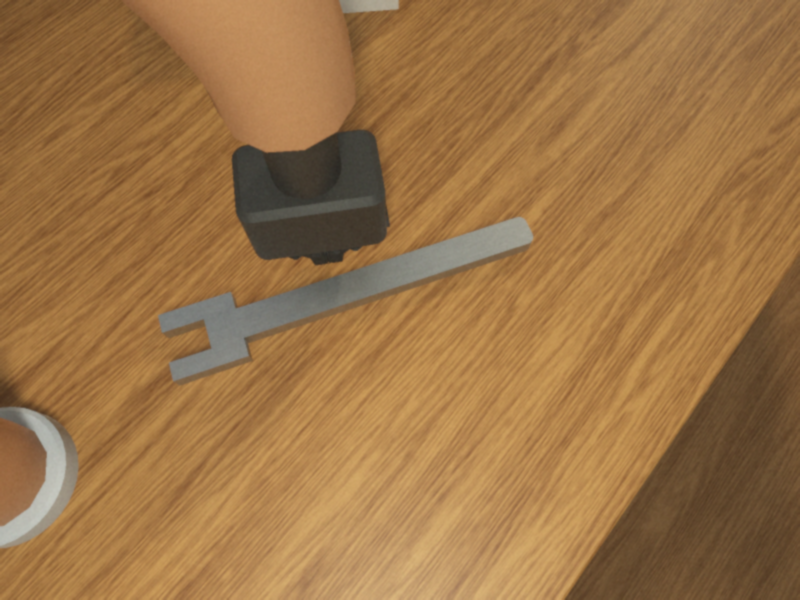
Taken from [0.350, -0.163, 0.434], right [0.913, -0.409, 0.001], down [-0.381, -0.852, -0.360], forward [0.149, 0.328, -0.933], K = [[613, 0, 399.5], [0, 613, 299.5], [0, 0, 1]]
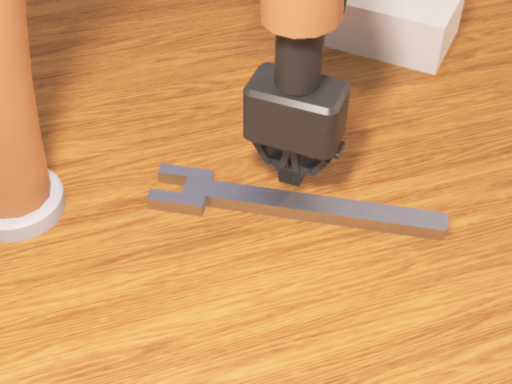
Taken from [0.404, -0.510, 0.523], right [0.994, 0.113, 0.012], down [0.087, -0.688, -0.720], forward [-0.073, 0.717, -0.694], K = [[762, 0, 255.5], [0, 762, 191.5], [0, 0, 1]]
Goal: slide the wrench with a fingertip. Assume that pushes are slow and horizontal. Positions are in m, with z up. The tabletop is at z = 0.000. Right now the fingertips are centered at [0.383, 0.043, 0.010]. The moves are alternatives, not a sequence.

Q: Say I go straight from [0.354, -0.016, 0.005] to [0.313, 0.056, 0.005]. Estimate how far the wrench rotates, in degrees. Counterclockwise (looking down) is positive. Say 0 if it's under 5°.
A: -20

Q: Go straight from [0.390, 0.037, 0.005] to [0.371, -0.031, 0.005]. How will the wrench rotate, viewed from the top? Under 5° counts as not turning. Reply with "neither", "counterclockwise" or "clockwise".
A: clockwise

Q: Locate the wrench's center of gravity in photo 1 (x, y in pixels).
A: [338, 294]

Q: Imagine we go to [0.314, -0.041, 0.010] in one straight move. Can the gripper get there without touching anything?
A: No.

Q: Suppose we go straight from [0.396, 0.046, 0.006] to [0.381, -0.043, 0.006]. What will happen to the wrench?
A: It slides, and turns clockwise by about 20° (seen from above).

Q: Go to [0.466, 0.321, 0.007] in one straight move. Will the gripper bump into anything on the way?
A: Yes.
